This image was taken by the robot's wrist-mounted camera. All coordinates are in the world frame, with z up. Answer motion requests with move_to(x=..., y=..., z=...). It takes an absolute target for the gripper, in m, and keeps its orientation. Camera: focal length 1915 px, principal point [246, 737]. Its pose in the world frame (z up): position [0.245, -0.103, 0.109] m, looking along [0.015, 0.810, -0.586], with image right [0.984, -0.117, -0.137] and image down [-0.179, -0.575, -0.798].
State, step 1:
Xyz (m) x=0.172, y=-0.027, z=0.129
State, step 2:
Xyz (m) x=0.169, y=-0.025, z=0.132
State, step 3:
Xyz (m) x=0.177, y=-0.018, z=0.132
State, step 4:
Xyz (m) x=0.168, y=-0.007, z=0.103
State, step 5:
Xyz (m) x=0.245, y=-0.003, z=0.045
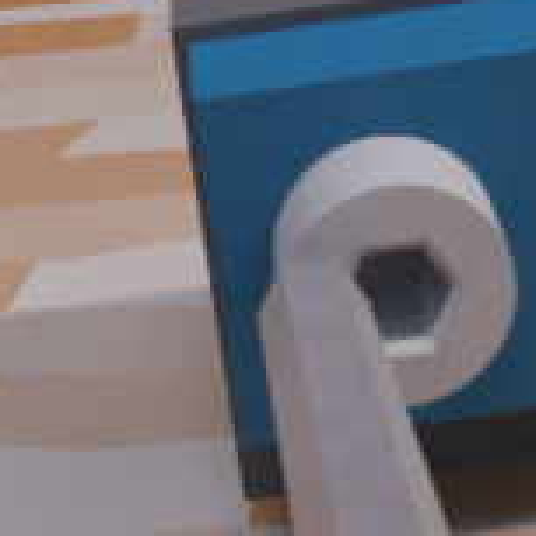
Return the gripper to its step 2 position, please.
move_to(x=0.169, y=-0.025, z=0.132)
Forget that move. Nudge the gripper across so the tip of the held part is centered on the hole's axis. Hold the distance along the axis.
move_to(x=0.253, y=-0.004, z=0.042)
